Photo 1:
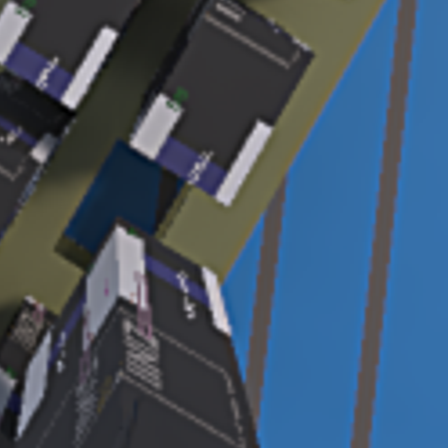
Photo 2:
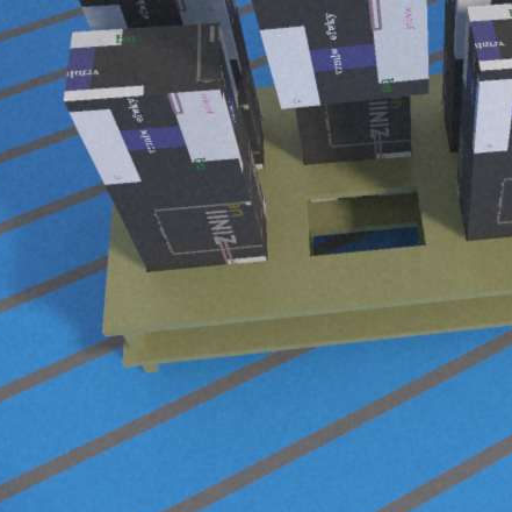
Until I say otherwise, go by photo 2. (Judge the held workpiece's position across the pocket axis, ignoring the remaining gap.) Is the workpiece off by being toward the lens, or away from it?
Toward the lens, 3.7 mm.
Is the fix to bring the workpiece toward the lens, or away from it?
Away from the lens, 3.7 mm.
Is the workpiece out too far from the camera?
No
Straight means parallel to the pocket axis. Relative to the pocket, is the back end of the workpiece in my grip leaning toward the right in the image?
No
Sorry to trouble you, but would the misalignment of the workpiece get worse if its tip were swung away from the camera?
Yes
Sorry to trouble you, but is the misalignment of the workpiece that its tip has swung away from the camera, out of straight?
Yes
